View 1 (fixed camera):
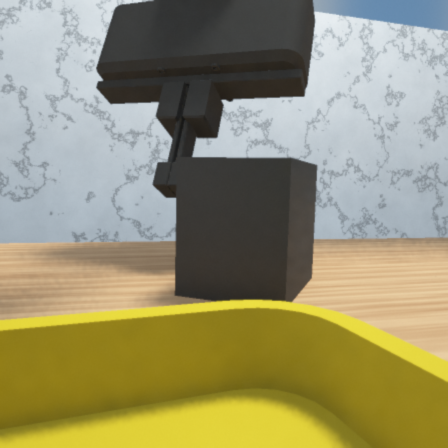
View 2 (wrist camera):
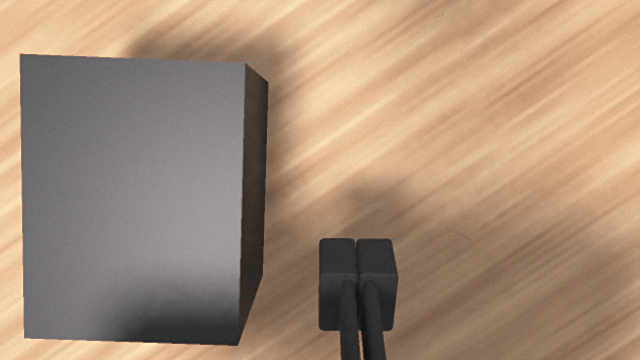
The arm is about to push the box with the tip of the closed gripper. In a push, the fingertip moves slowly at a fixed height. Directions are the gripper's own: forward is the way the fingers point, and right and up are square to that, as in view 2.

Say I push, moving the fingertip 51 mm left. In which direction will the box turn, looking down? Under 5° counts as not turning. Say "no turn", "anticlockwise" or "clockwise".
clockwise
